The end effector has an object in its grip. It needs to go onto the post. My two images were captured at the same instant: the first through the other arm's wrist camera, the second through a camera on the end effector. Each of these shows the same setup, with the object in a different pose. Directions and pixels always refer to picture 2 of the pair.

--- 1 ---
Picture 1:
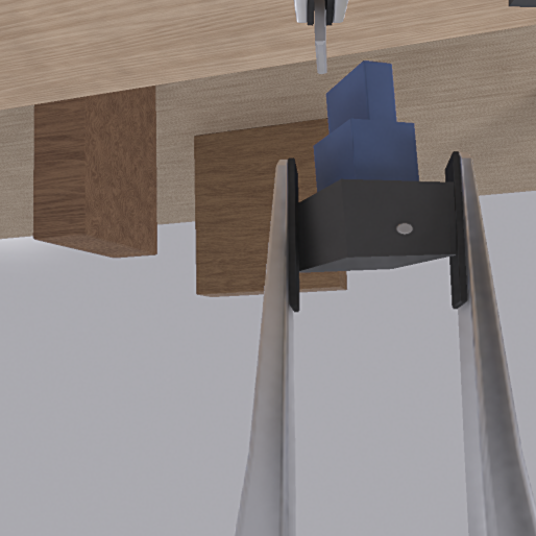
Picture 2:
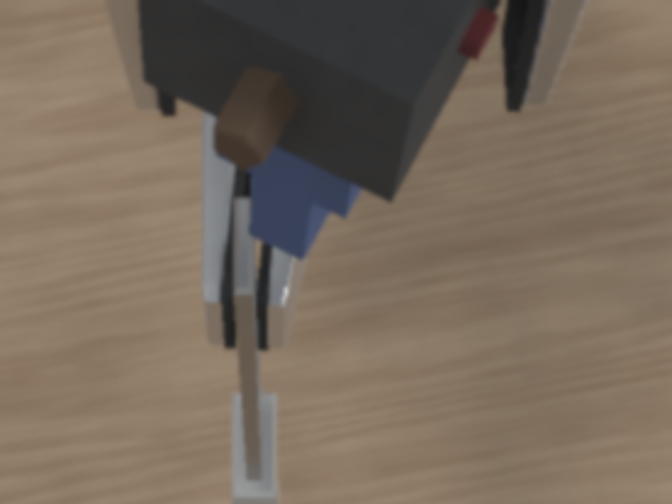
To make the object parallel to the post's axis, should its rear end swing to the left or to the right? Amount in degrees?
3° left
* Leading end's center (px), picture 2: (310, 184)
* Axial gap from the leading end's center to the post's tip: 6 mm

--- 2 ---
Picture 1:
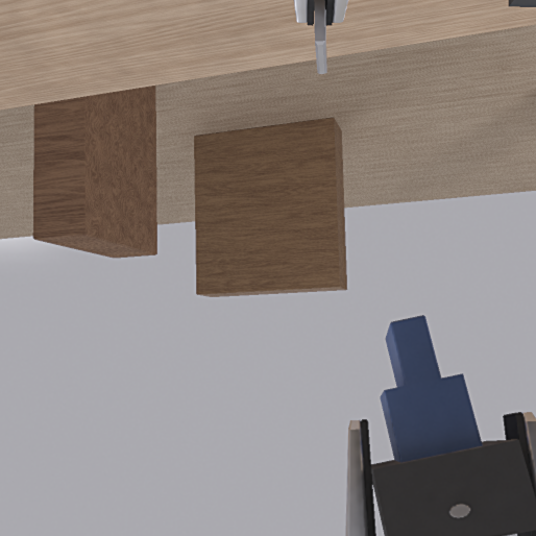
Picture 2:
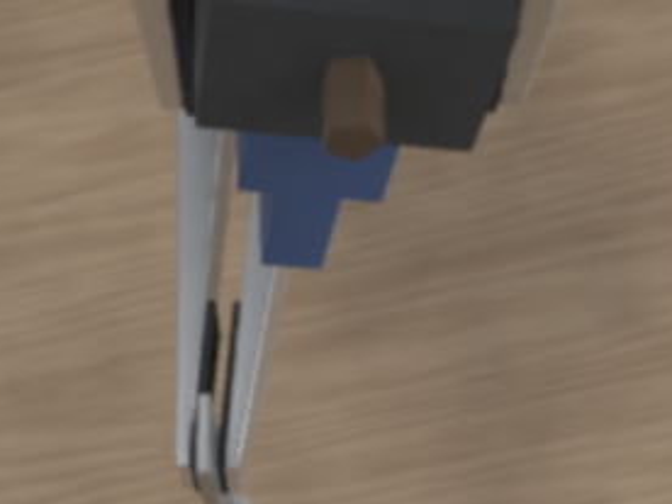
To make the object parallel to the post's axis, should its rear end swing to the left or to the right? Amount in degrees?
12° left
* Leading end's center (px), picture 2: (290, 200)
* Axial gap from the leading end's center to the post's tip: 60 mm
